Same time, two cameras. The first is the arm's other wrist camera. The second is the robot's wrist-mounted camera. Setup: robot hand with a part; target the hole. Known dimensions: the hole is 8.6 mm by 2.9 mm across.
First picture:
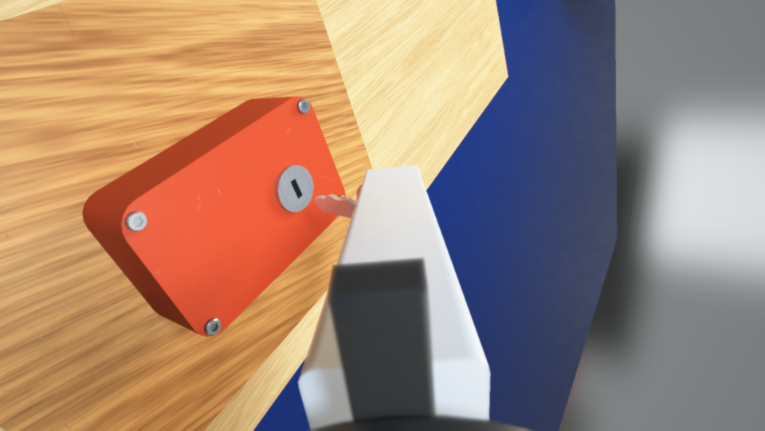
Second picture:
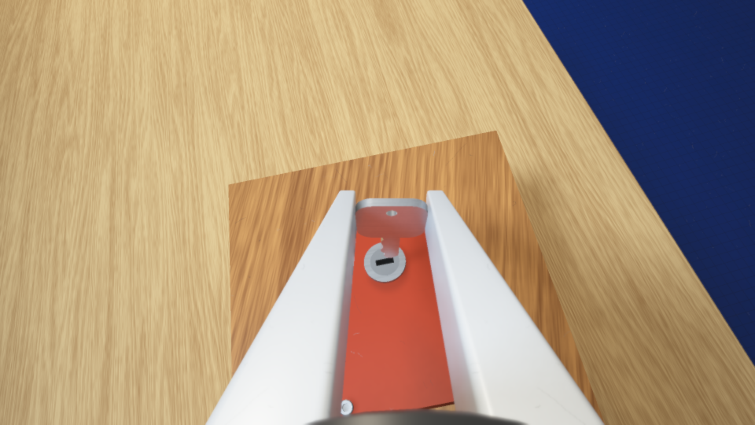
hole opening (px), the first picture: (296, 188)
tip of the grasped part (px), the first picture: (316, 200)
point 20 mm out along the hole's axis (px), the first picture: (331, 192)
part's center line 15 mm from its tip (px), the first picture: (345, 206)
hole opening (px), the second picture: (384, 261)
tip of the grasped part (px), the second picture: (389, 255)
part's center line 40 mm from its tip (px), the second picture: (391, 213)
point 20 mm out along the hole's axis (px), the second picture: (380, 245)
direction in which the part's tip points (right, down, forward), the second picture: [0.00, 0.46, 0.89]
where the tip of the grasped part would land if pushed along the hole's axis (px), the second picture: (391, 265)
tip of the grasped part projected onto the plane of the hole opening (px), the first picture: (295, 197)
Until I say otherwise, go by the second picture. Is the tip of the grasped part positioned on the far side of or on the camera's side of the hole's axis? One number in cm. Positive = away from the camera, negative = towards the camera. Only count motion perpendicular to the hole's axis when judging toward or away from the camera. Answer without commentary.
-0.3
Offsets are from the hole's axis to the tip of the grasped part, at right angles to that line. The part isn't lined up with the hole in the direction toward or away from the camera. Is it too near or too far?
Too near
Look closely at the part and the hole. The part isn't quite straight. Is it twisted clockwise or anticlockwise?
clockwise
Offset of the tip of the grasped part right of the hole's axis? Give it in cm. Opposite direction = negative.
+0.3
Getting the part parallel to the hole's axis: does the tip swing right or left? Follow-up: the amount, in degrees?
right, 6 degrees
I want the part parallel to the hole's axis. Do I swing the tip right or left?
right
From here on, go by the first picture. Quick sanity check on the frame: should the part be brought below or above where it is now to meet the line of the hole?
Above
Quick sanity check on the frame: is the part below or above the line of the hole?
Below
